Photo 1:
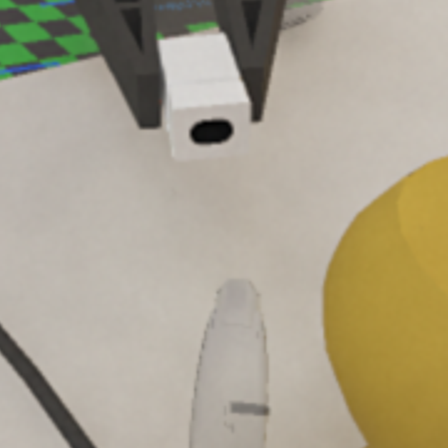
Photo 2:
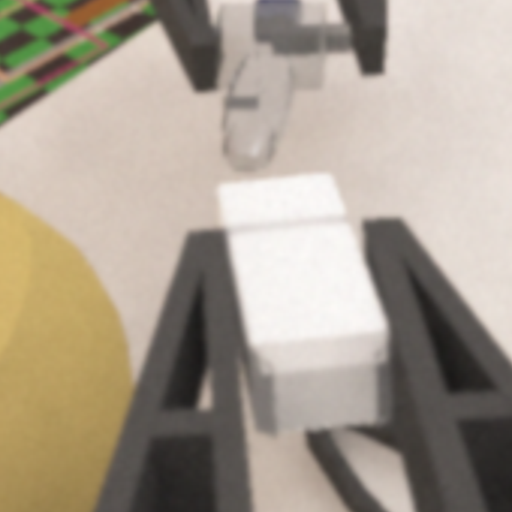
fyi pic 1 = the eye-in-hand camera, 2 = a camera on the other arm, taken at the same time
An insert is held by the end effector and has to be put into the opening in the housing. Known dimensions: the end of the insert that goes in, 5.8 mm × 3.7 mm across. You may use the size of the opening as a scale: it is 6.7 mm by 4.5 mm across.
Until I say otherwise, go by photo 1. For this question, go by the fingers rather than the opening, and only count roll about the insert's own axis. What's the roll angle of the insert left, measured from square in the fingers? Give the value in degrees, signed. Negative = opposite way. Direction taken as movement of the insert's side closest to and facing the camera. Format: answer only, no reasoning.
1
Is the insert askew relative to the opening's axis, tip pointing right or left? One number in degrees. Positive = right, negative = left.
14
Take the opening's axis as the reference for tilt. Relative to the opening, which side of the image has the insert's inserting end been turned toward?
Right
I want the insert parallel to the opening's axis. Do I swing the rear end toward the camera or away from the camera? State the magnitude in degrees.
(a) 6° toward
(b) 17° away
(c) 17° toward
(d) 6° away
a
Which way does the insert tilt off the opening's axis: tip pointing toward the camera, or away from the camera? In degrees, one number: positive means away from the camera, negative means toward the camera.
-6
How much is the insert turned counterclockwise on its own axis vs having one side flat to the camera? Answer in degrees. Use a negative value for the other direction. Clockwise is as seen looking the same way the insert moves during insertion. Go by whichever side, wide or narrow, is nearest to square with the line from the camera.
2
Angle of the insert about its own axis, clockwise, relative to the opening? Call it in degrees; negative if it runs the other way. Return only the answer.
0
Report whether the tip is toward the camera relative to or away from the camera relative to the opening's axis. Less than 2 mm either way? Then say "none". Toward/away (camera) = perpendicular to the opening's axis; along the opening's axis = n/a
away
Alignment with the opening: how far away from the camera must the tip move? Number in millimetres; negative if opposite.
-8.7
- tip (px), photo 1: (238, 284)
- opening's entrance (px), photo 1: (211, 132)
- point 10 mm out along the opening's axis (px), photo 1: (222, 169)
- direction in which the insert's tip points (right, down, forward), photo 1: [0.18, -0.72, 0.67]
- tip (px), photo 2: (245, 163)
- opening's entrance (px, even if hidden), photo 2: (276, 219)
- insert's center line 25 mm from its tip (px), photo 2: (261, 89)
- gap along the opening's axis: 24.4 mm
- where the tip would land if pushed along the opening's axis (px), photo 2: (279, 295)
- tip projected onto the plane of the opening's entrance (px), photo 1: (211, 181)
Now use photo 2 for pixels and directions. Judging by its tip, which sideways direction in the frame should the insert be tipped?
Right
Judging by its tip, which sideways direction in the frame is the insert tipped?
Left
